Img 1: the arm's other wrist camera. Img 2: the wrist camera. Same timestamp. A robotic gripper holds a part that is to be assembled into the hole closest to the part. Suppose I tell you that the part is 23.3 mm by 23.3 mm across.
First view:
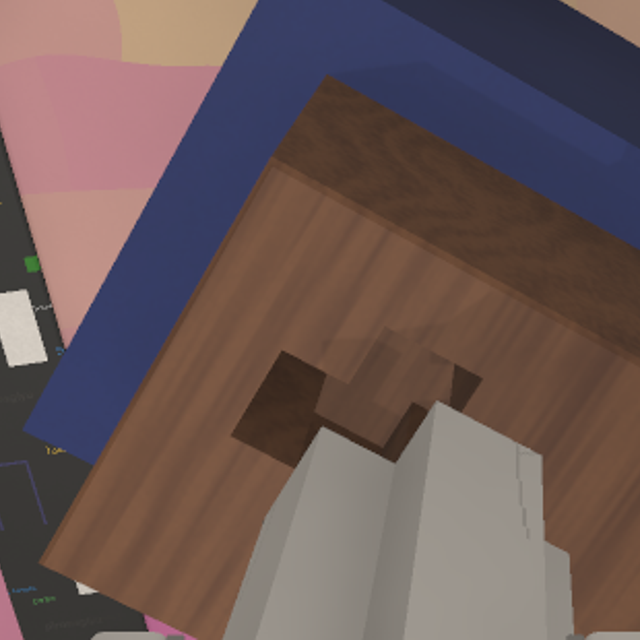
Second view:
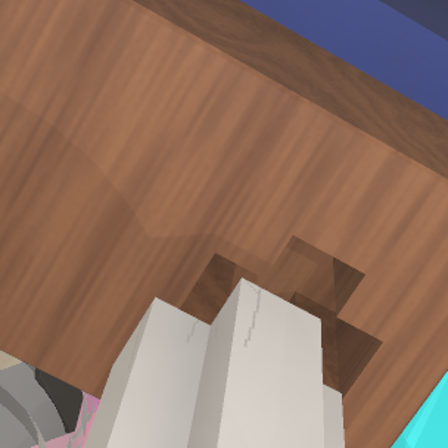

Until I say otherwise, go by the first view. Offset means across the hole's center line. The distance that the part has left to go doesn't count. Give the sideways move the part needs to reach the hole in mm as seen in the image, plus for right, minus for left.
-5.4 mm

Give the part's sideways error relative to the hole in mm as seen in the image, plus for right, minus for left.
+5.4 mm

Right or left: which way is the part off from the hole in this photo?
It's off to the right.
